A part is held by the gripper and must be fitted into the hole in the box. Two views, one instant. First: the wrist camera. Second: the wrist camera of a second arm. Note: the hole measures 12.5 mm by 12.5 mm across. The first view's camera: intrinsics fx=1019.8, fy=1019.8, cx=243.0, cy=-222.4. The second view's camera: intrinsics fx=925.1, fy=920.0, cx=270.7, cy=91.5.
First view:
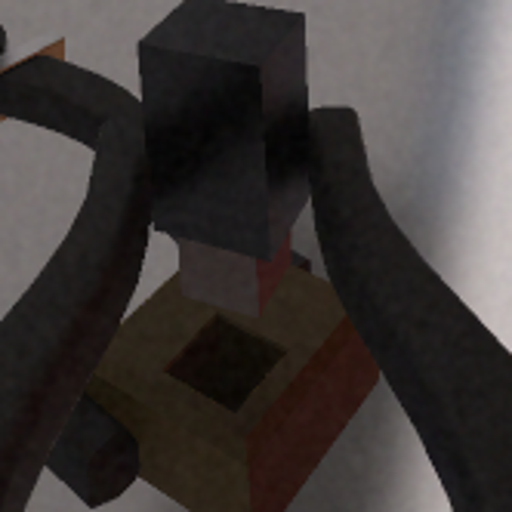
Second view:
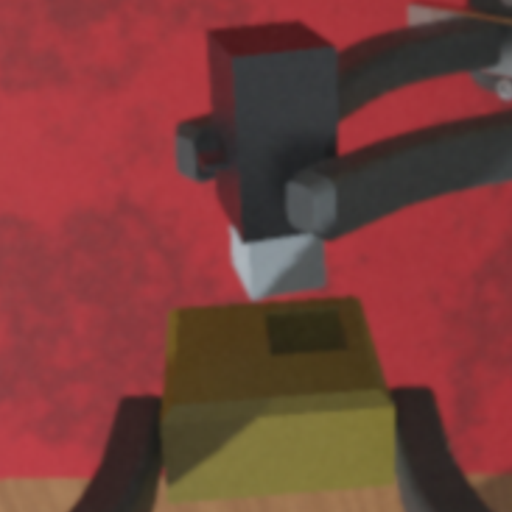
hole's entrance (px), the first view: (225, 359)
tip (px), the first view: (238, 279)
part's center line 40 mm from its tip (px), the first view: (222, 29)
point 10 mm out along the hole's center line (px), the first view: (222, 301)
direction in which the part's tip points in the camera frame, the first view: [0.05, 0.97, 0.24]
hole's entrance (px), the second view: (305, 330)
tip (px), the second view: (278, 276)
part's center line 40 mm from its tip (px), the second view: (268, 38)
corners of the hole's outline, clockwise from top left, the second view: (266, 312), (338, 307), (348, 348), (270, 354)
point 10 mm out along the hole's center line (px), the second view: (304, 276)
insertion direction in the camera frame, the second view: [0.04, 0.95, 0.30]
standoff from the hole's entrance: 10.5 mm
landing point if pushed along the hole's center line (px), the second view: (280, 332)
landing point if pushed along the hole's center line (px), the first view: (241, 340)
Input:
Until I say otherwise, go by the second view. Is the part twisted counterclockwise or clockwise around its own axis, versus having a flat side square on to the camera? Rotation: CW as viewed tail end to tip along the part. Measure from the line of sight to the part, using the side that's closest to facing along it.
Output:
counterclockwise
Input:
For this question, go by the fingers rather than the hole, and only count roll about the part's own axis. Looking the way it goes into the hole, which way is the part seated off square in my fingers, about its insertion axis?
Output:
Clockwise
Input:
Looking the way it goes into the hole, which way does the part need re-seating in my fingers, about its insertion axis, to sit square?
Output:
Counterclockwise
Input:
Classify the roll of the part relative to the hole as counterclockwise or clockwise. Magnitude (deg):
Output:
counterclockwise, 12°
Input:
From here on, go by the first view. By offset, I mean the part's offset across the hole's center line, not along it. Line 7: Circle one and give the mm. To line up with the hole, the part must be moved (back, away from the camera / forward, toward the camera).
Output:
Forward, toward the camera, 3.4 mm
